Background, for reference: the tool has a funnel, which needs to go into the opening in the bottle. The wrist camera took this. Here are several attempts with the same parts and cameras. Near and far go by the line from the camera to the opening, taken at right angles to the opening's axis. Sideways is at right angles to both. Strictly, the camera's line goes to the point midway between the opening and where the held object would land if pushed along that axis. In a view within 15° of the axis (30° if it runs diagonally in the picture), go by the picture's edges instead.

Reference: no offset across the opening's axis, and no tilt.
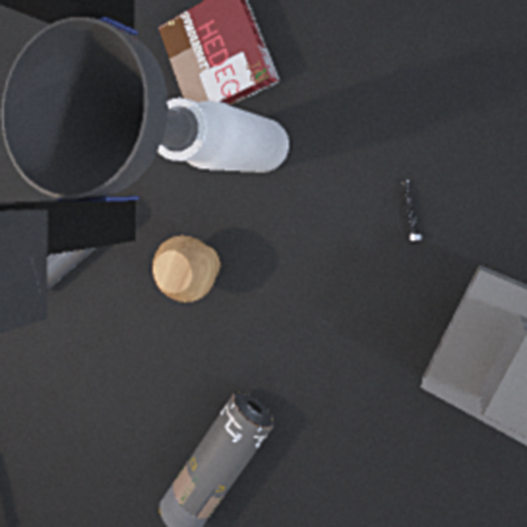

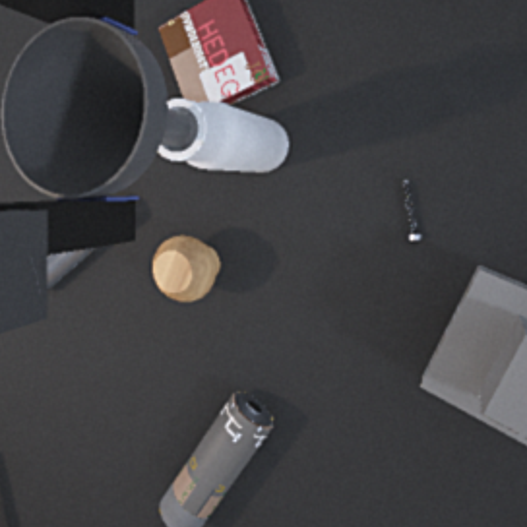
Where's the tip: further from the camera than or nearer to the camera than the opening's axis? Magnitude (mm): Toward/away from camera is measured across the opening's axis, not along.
Nearer, 0.1 mm
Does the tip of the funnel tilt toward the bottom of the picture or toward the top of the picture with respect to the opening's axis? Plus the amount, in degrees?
0°
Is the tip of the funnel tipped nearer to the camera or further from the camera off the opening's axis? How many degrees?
0°

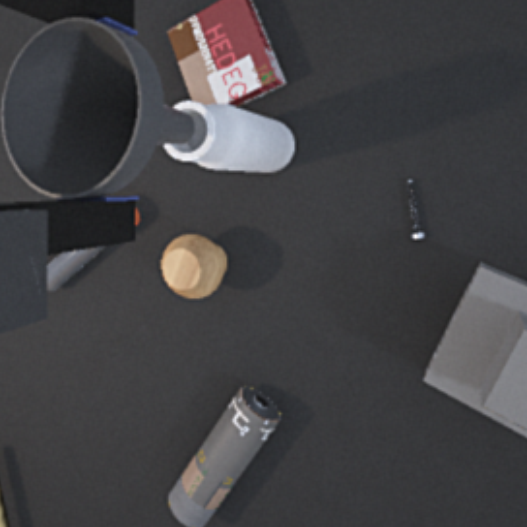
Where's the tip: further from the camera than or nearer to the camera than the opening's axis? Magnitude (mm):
Nearer, 2.0 mm
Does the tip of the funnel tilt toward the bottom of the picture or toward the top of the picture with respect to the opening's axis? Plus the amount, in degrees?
Up, 1°
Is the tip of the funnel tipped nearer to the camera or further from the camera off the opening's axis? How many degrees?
Nearer, 2°

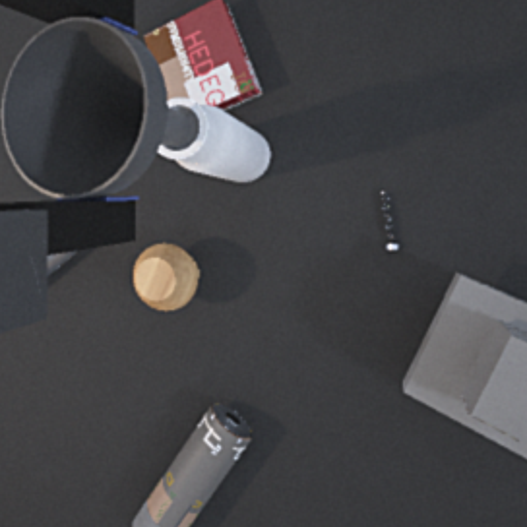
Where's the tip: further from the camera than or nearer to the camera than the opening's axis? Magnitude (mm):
Further, 0.3 mm
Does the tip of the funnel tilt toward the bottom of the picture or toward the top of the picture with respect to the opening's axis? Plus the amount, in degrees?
Up, 5°
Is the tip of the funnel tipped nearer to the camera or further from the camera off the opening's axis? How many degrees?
Nearer, 4°
